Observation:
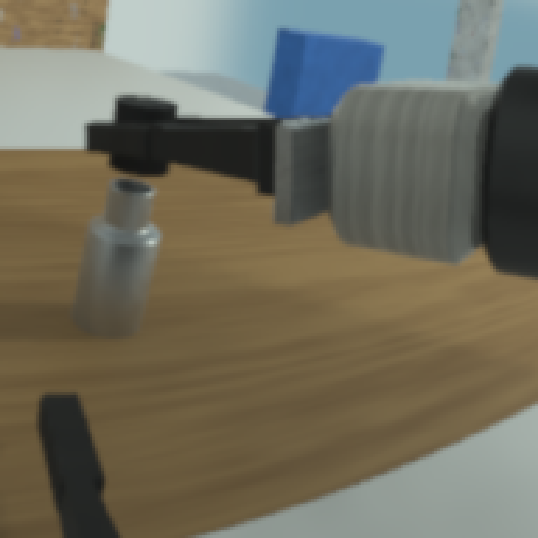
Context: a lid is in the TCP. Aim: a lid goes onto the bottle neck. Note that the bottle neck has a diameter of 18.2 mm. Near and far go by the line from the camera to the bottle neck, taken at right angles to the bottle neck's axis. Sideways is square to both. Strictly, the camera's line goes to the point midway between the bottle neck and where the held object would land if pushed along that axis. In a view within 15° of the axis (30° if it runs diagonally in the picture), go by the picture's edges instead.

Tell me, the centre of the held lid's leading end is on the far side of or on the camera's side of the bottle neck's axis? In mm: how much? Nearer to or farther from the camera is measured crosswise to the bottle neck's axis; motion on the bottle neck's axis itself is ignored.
Can't tell exactly from this view: somewhere between 10.0 mm to the camera's side and 5.0 mm to the far side. A closer look or another angle would help.
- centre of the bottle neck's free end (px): [132, 186]
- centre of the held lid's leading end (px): [138, 167]
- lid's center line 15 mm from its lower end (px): [143, 128]
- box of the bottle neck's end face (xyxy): [109, 178, 155, 195]
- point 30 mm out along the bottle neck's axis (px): [145, 109]
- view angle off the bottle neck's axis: 72°
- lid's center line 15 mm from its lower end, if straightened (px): [145, 129]
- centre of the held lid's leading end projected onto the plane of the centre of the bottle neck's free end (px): [135, 188]
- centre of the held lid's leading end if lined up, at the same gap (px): [135, 166]
